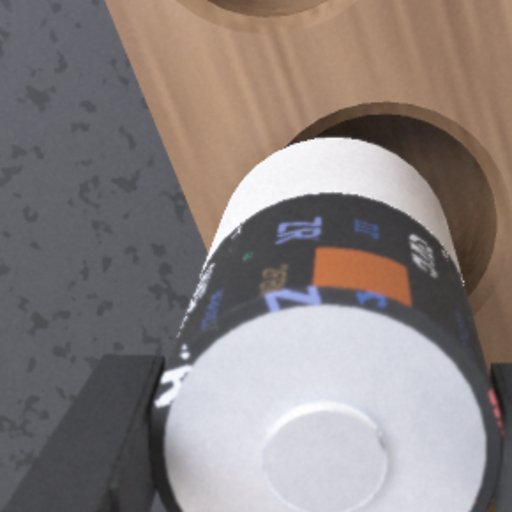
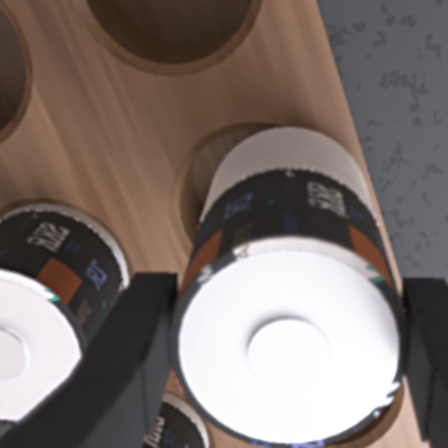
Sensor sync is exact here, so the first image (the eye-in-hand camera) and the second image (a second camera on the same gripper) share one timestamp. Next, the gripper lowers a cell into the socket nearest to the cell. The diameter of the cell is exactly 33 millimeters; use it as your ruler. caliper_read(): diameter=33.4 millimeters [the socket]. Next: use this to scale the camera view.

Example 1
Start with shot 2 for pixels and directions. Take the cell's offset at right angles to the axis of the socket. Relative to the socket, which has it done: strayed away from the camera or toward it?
toward
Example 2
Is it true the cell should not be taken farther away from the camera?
No
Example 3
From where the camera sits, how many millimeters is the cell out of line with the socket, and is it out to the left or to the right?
6.7 mm, to the right
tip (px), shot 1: (333, 253)
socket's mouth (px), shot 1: (382, 234)
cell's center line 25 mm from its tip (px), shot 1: (331, 317)
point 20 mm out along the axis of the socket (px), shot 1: (387, 281)
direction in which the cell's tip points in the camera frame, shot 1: [0.03, -0.45, 0.89]
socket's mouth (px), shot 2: (256, 210)
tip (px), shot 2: (288, 206)
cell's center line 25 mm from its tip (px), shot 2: (288, 252)
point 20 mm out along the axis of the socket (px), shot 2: (251, 244)
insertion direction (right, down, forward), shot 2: [0.01, -0.45, 0.89]
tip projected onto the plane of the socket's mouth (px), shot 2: (288, 201)
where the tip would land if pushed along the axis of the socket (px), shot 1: (334, 247)
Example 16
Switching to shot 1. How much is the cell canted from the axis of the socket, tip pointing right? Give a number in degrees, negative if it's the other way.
0.5
